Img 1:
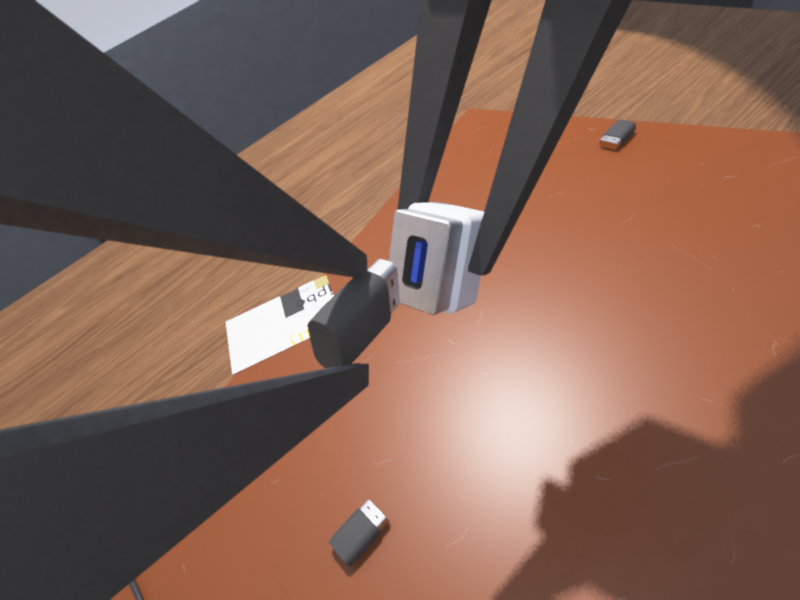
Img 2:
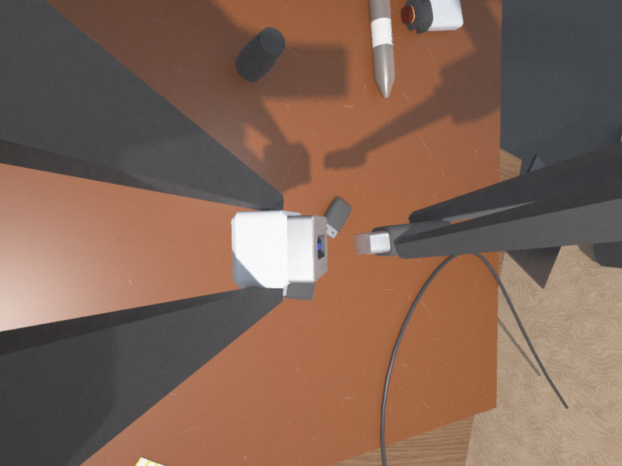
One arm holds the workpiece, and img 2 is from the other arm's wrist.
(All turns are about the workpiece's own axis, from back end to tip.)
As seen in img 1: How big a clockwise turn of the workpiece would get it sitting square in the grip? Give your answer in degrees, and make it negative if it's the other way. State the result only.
-24

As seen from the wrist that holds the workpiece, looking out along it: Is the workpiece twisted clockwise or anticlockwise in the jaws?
clockwise

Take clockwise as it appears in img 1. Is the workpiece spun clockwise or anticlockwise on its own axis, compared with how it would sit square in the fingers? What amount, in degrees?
24 deg clockwise
